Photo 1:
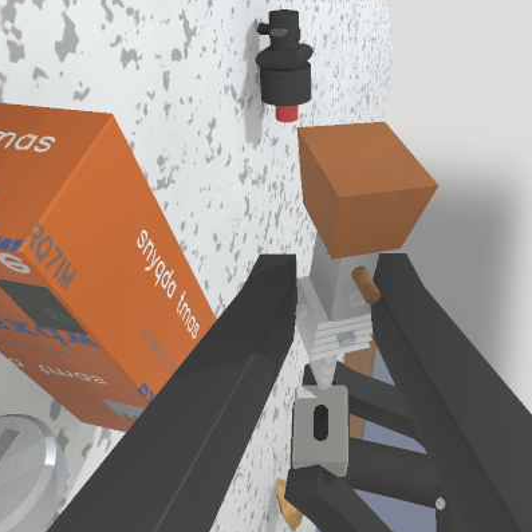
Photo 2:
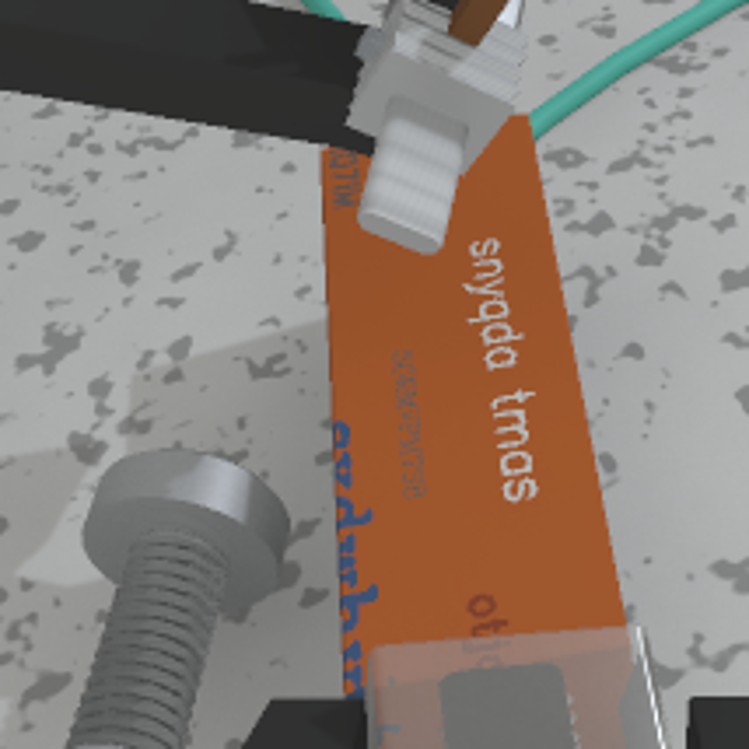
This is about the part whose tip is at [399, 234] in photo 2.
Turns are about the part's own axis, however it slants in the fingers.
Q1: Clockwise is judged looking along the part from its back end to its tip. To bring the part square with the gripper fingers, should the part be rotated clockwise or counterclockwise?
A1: clockwise
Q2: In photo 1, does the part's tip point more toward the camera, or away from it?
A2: away
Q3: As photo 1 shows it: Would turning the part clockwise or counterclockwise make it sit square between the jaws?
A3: clockwise
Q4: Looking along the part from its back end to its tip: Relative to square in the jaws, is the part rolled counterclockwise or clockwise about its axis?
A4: counterclockwise
